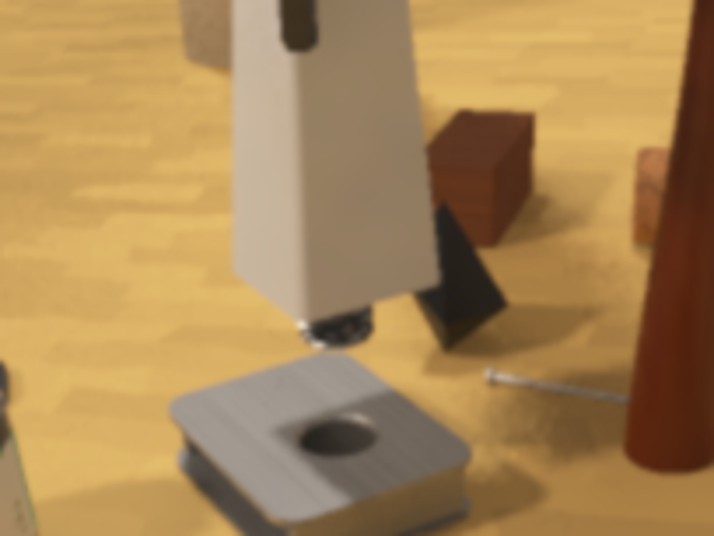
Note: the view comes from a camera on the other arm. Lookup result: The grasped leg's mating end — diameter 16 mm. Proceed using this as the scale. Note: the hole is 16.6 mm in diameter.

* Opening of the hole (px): (337, 434)
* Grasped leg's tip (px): (336, 334)
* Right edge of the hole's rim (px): (376, 432)
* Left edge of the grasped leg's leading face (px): (301, 336)
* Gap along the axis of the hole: 18 mm
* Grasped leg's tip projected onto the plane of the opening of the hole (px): (341, 413)
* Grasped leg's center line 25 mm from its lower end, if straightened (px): (329, 215)
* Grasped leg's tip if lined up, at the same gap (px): (332, 354)
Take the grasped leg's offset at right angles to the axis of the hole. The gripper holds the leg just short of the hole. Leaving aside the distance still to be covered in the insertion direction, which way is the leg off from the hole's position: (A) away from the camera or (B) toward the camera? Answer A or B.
A
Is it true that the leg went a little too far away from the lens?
Yes
